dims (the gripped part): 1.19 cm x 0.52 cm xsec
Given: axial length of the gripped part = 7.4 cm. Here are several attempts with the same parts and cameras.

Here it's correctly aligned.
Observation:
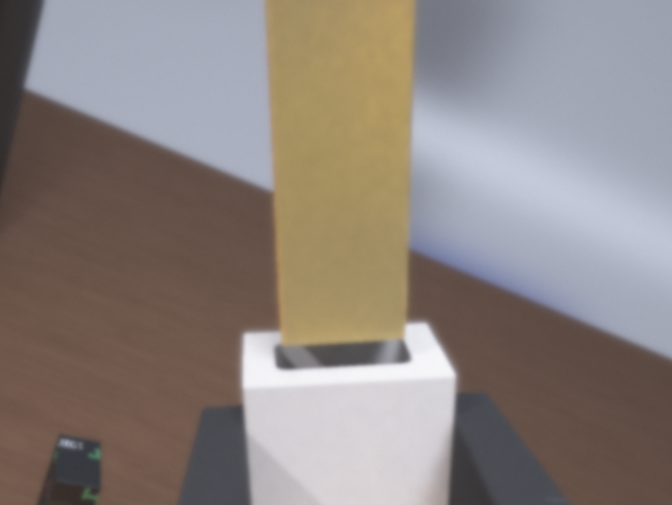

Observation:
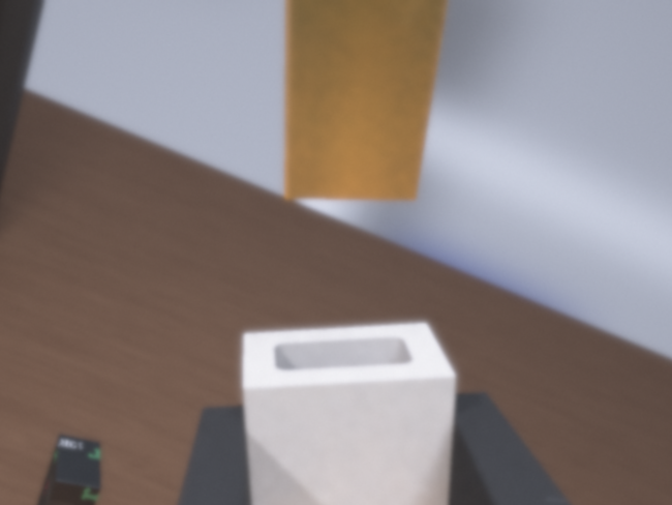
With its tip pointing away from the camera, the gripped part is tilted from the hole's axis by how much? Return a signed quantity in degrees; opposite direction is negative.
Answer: 22
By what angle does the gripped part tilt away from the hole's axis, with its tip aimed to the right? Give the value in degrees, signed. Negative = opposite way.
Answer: -4
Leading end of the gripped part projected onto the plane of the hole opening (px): (350, 347)

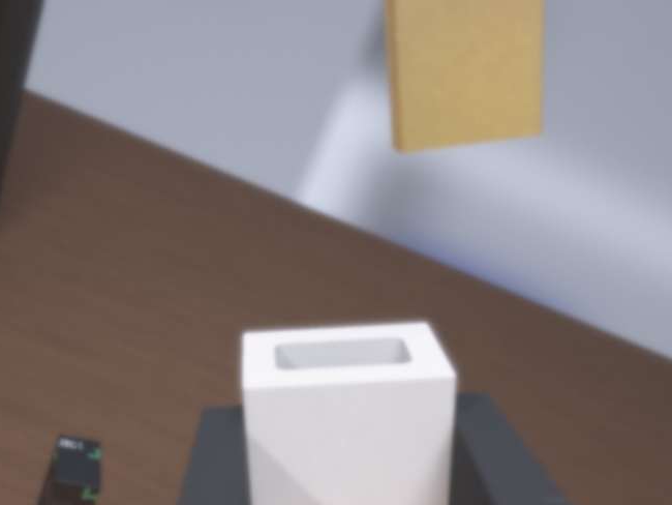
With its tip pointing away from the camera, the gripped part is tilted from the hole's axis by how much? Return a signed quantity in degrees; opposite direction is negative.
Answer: -3
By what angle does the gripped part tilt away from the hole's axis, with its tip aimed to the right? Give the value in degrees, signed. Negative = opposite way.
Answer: 4
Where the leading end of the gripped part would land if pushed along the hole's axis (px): (451, 348)

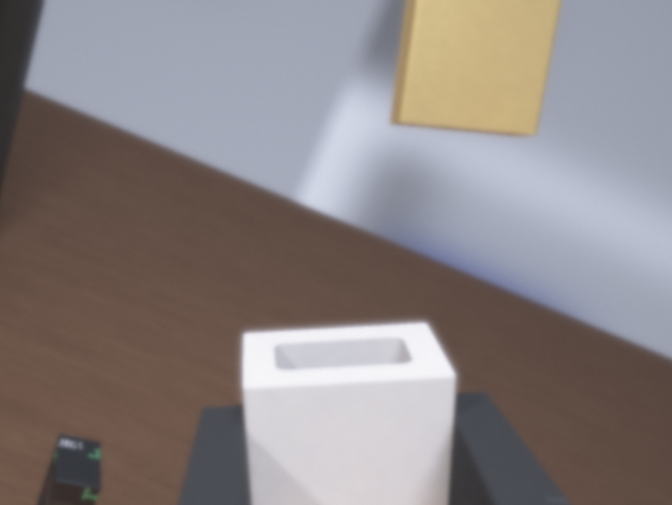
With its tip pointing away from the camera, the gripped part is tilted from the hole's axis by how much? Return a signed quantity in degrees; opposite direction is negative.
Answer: -12
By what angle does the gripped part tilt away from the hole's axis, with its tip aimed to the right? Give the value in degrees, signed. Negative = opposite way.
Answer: -7
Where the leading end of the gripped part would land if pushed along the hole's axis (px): (448, 345)

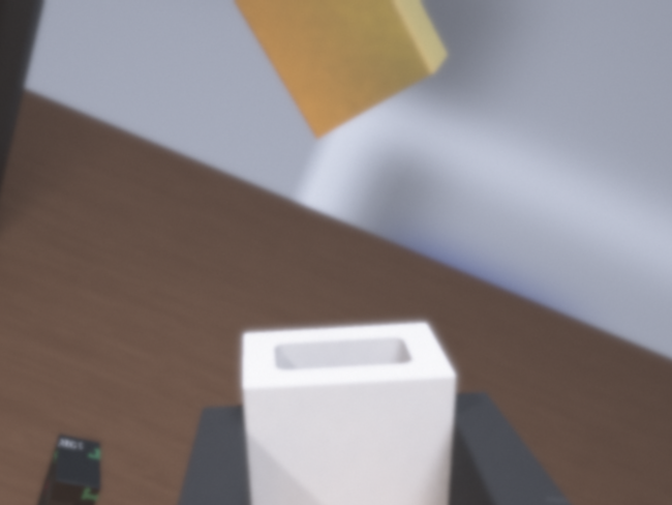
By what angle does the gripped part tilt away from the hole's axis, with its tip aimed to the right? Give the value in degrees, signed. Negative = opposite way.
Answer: 30
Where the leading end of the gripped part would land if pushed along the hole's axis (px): (376, 350)

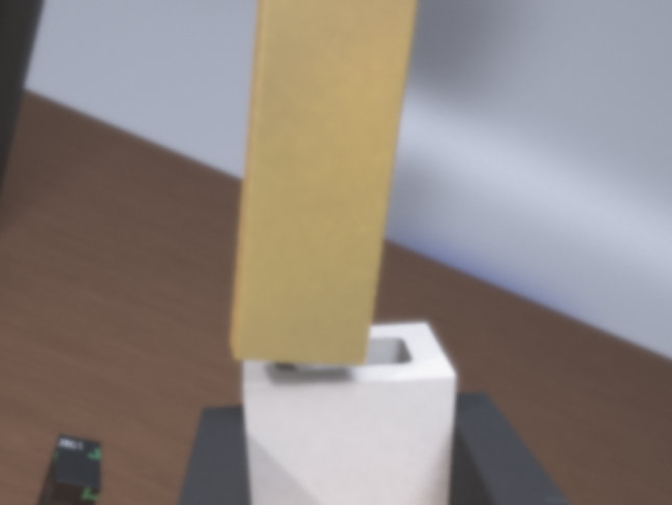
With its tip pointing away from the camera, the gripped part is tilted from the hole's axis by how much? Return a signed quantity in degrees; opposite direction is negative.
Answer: -6
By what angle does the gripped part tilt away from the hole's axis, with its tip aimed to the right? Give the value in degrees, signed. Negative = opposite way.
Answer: -8
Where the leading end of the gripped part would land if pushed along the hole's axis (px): (297, 381)

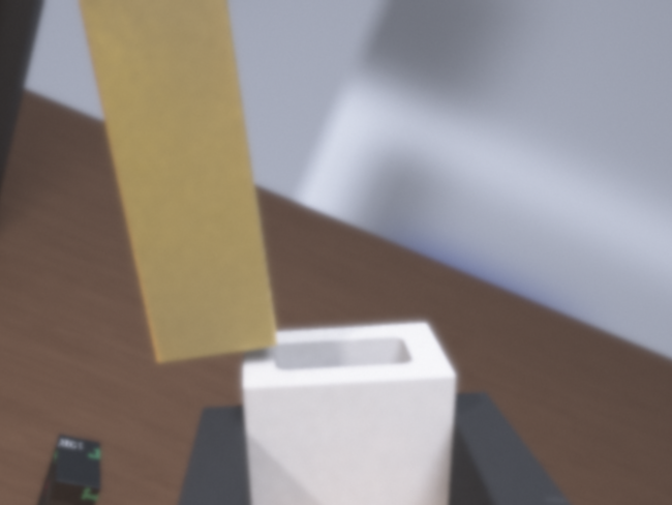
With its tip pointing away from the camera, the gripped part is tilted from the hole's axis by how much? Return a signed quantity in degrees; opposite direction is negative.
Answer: -2
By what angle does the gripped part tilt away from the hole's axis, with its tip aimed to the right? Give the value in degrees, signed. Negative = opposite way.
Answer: 5
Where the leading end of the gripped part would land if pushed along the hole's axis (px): (219, 359)

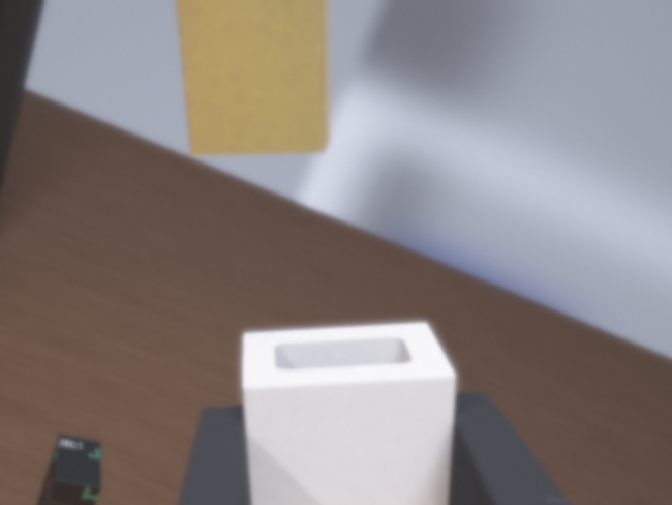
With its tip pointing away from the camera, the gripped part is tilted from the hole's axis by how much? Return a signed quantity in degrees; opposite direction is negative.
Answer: 2
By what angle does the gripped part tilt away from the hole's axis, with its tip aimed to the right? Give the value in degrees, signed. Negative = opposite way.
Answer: 0
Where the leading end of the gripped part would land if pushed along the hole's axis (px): (272, 354)
